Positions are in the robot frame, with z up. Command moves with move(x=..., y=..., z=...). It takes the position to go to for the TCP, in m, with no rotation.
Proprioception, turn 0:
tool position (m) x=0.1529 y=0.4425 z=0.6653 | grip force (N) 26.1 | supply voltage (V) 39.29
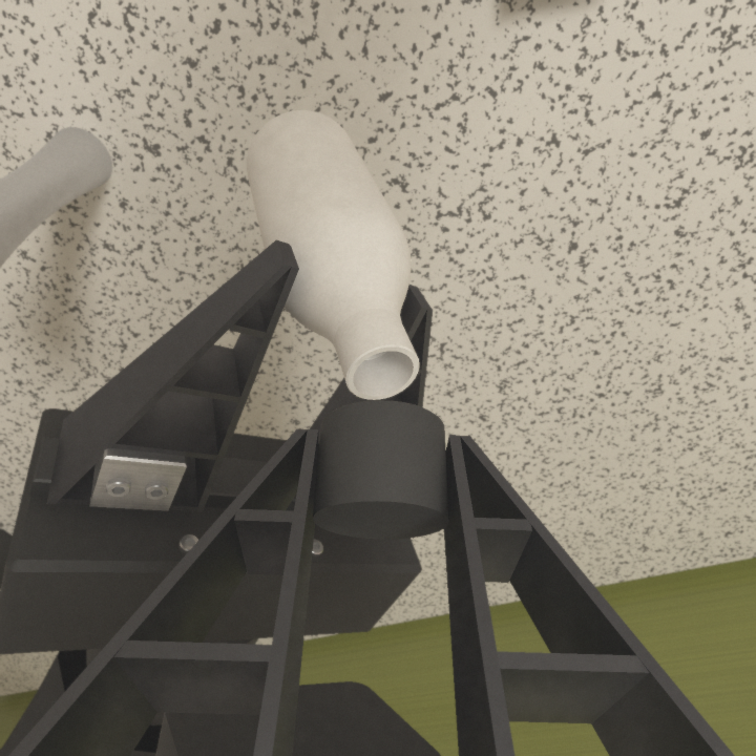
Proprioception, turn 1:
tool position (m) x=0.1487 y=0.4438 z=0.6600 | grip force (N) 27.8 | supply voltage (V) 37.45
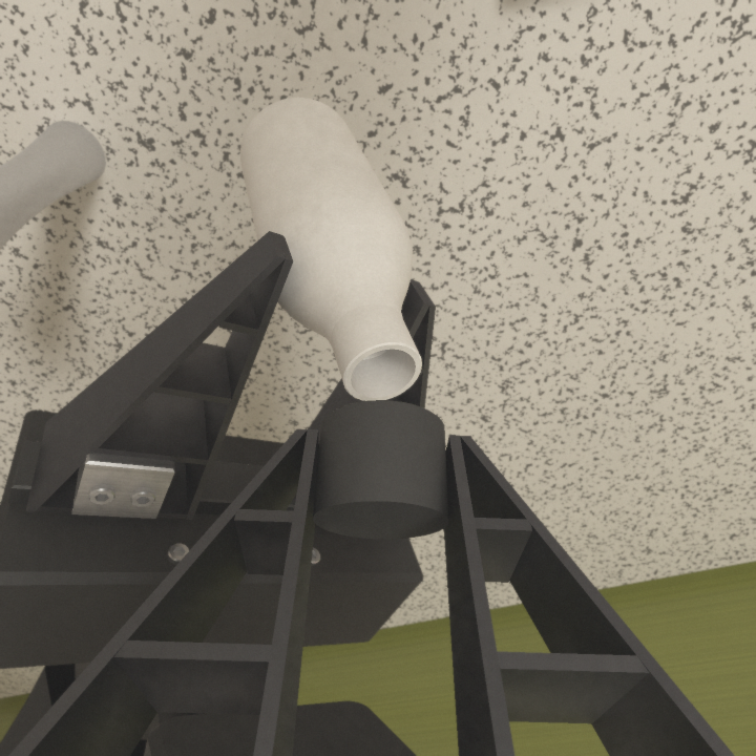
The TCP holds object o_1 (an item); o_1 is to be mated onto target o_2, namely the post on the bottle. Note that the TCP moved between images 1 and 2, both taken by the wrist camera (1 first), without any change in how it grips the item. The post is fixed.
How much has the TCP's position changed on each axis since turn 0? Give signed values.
x=-0.0042 y=0.0013 z=-0.0053
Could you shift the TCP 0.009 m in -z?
move(x=0.1487, y=0.4438, z=0.6510)
